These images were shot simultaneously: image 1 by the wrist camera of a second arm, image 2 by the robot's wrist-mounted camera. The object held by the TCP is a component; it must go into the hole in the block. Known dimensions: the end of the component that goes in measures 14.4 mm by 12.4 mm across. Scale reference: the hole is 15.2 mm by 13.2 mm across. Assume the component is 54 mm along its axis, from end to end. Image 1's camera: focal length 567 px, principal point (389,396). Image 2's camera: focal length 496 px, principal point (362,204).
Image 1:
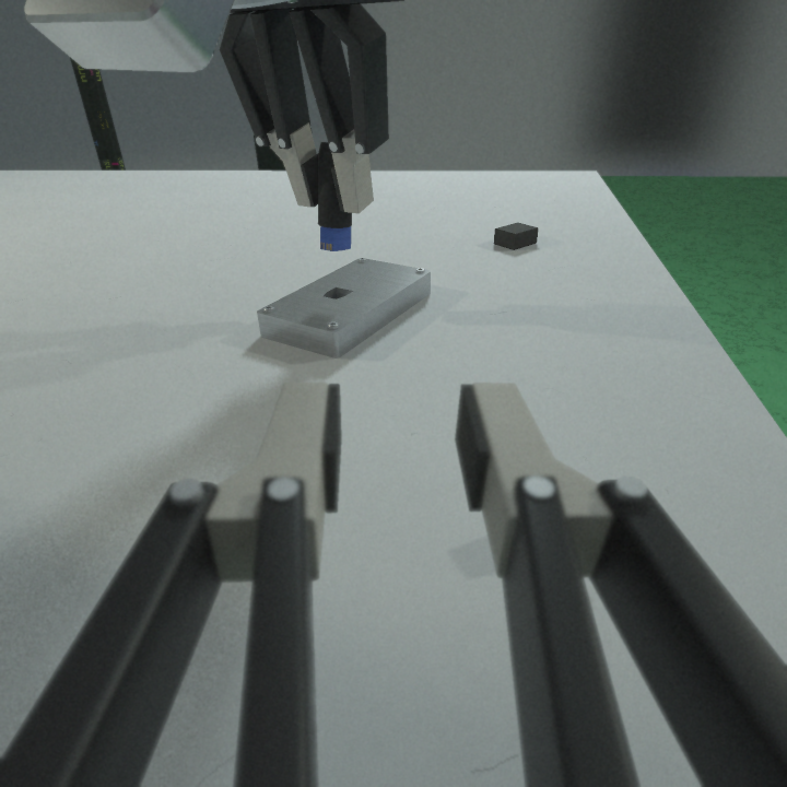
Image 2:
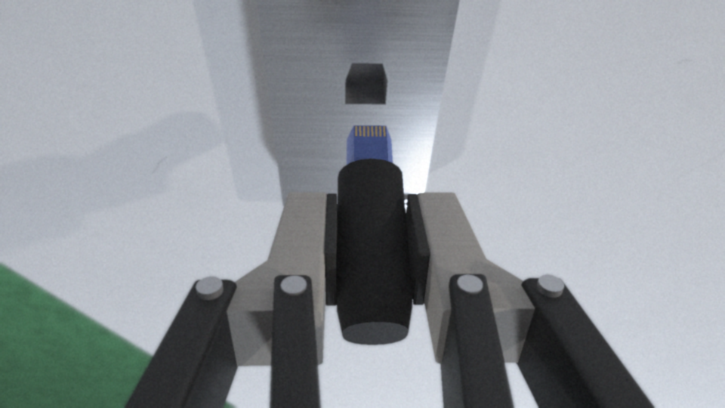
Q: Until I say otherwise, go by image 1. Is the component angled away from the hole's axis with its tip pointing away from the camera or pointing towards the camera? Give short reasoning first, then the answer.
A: If it were straight, the component would be seen about 73° from end-on
It's seen about 80° from end-on
Its rear end leans 80 - 73 = 7° away from the camera, so its tip points towards the camera
Answer: towards

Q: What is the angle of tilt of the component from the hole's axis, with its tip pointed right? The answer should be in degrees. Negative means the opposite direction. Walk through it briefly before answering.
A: Tip at (334,248)
30 mm back along its center line: (335,192)
If it were straight, that would be at (329,193)
The difference has a component of 5.6 px right
At about 1.87 px/mm, that's 5.6 / 1.87 = 3.0 mm
Its rear end leans asin(3.0 / 30) = 6° that way, so its tip points left
Answer: -6

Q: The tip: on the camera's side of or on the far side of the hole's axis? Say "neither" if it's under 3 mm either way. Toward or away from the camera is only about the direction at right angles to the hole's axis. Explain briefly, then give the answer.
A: Image 1: tip at (334,248), hole at (337,293)
Image 2: tip at (368,142), hole at (366,84)
Let g be the gap along the axis, d the offset away from image 1's camera, and s the offset to the right in image 1
s ≈ 0.6 mm
In image 1 it looks 24.5 mm out along the axis: 0.93 g + 0.37 d = 24.5
In image 2 it looks -0.2 mm across the axis (right is positive): 0.55 d - 0.84 s = -0.2
Solving: g = 26.1 mm, d = 0.6 mm
Answer: neither

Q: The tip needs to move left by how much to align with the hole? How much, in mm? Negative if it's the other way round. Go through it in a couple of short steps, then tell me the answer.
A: Tip at (334,248), hole at (337,293)
Gap along the axis ≈ 26.2 mm
Pushed straight in, it lands at (338,293)
Its miss has a component of 1.0 px right
Scale that way ≈ 1.72 px/mm
Offset = 1.0 / 1.72 = 0.6 mm
Answer: 0.6

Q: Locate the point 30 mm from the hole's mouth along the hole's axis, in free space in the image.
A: (332,242)

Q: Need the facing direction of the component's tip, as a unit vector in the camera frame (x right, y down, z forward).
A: [-0.06, 0.91, 0.41]

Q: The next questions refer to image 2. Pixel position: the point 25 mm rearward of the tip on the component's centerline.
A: (371,219)

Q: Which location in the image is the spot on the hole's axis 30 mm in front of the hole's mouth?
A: (369,149)

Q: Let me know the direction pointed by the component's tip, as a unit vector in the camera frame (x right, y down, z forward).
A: [-0.02, -0.84, 0.54]

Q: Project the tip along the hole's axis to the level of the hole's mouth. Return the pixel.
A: (365,86)
